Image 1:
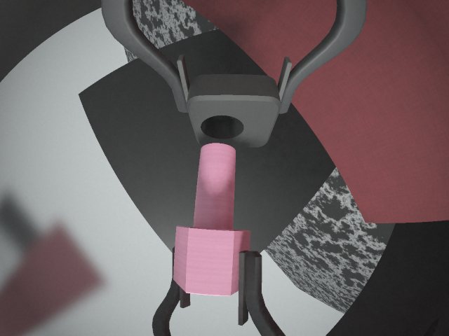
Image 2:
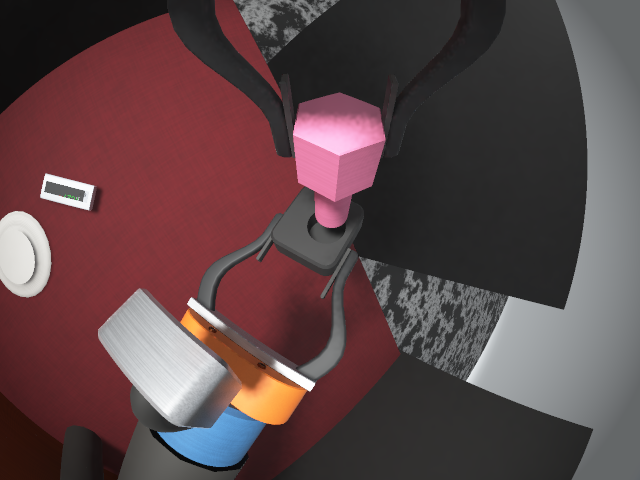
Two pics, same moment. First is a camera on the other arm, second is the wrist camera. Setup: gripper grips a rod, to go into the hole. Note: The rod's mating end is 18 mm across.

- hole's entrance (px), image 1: (222, 128)
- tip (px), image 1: (218, 151)
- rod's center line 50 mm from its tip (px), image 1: (211, 252)
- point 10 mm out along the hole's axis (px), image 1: (221, 144)
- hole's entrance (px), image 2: (326, 225)
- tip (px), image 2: (331, 213)
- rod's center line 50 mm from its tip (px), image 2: (337, 149)
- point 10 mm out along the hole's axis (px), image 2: (326, 217)
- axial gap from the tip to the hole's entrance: 0.0124 m
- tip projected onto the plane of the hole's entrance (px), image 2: (331, 223)
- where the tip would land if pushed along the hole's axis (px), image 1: (218, 130)

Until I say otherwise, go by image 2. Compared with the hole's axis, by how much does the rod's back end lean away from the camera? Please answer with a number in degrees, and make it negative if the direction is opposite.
-1

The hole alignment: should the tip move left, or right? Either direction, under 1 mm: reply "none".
left

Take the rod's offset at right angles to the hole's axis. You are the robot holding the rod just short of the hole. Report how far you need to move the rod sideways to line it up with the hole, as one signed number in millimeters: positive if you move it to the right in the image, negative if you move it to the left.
-2.9 mm

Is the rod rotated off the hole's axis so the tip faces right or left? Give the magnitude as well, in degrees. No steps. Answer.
left, 3°

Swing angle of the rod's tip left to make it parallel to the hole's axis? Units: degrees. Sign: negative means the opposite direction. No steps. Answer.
-3

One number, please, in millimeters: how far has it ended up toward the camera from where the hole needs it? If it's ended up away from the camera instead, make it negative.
-1.3 mm

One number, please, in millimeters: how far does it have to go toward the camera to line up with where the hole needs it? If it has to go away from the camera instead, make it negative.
+1.3 mm
